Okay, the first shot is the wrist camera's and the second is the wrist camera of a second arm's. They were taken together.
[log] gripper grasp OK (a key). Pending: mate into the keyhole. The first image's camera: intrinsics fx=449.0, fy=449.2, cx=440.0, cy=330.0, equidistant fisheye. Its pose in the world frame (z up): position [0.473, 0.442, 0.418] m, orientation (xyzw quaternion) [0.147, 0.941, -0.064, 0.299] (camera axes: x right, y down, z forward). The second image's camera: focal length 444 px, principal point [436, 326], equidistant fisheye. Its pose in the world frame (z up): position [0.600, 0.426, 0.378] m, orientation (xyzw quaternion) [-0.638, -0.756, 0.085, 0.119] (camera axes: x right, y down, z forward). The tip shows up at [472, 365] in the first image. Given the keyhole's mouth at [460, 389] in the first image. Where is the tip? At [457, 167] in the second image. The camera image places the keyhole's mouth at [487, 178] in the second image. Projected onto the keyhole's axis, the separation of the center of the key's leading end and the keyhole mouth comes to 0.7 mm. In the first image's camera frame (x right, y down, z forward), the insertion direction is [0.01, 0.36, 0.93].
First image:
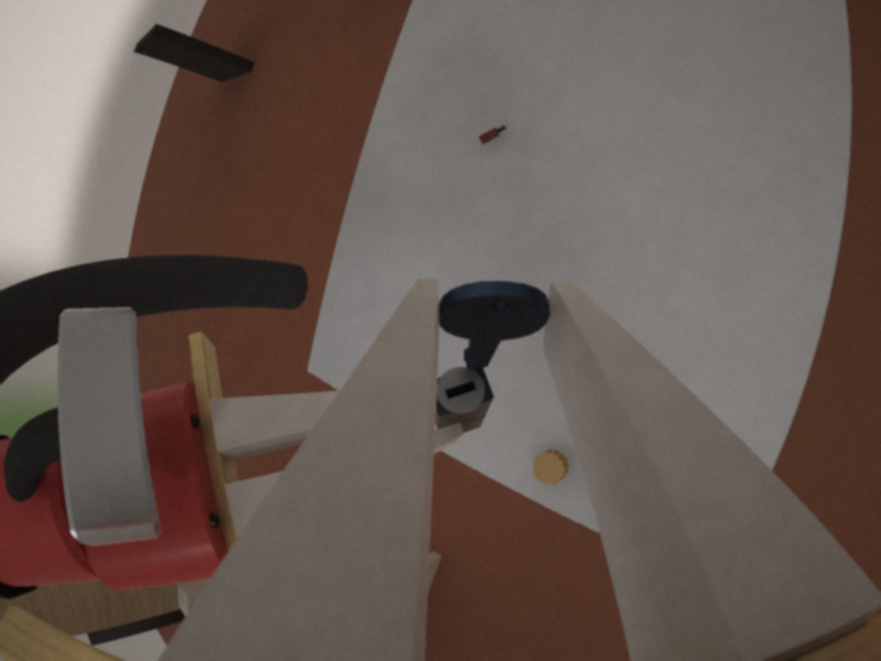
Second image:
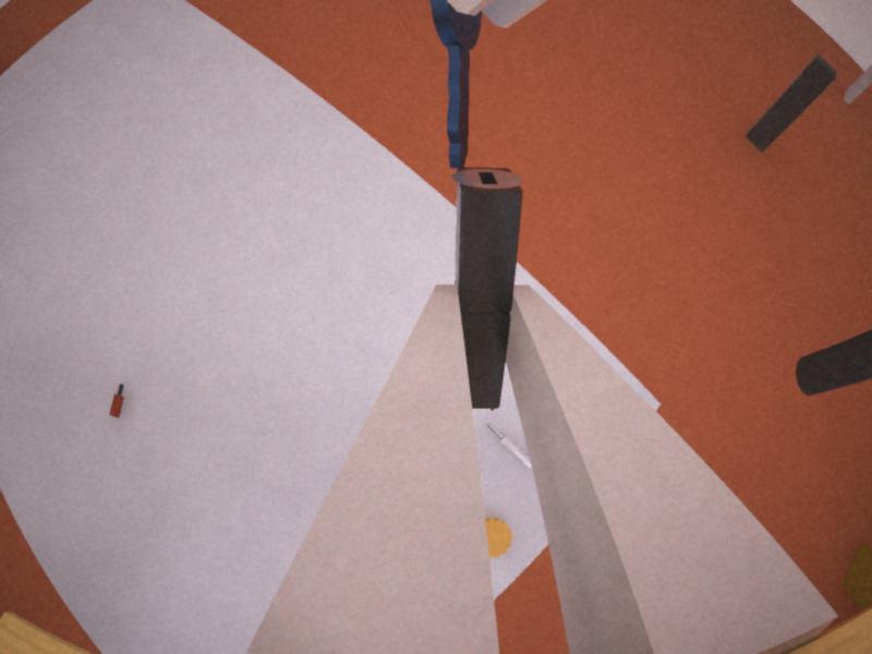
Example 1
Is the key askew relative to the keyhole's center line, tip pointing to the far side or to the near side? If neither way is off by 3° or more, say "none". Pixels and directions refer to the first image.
none
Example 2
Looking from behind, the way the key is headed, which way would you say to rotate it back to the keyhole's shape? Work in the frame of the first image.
Counterclockwise.
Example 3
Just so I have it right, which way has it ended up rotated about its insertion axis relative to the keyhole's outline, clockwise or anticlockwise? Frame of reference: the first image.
Clockwise
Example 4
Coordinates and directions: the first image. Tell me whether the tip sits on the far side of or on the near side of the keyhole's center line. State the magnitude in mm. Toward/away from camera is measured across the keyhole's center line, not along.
Far side, 7.8 mm
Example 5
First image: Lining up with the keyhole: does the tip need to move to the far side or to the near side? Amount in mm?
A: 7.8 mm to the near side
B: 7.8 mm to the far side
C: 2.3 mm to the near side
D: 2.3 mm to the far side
A
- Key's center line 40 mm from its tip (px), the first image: [495, 308]
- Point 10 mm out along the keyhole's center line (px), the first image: [461, 381]
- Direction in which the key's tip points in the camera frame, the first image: [-0.07, 0.38, 0.92]
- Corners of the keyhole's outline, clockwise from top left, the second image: [478, 172], [492, 172], [498, 184], [482, 184]
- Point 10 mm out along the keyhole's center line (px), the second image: [489, 129]
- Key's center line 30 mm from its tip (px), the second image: [458, 26]
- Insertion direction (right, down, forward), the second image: [0.00, 0.82, 0.57]
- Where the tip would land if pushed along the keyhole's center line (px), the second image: [456, 170]
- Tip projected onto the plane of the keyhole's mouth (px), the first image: [471, 366]
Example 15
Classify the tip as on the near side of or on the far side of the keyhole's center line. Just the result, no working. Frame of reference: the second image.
Far side
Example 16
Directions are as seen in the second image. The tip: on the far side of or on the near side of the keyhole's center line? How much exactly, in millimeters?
Far side, 5.1 mm
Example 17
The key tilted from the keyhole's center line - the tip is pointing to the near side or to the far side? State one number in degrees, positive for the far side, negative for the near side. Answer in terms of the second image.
-5
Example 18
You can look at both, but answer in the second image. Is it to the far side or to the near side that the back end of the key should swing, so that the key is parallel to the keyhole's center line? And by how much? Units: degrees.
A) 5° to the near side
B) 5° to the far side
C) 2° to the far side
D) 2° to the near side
A
